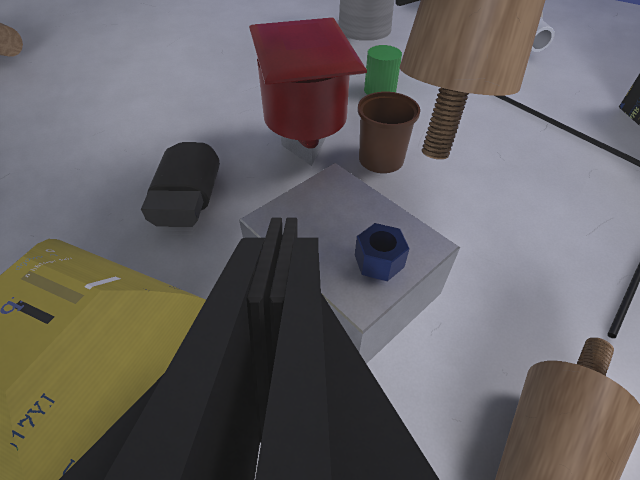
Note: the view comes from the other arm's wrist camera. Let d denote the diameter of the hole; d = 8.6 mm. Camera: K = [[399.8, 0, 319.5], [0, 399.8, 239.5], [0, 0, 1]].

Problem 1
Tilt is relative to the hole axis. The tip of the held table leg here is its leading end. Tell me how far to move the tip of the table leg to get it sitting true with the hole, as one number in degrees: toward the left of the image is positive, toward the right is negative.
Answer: -2°
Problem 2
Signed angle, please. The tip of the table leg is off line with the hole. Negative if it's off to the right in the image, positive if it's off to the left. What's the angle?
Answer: 2°
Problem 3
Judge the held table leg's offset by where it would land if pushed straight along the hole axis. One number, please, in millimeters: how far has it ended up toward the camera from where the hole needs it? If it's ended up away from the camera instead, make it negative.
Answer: -14.0 mm
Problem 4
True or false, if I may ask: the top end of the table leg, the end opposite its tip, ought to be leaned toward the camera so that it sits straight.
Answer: True
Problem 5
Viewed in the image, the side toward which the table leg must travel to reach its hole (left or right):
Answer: Left
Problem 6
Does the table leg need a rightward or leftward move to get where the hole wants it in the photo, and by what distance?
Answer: Leftward, 9.0 mm
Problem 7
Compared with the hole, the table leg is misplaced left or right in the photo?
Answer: Right
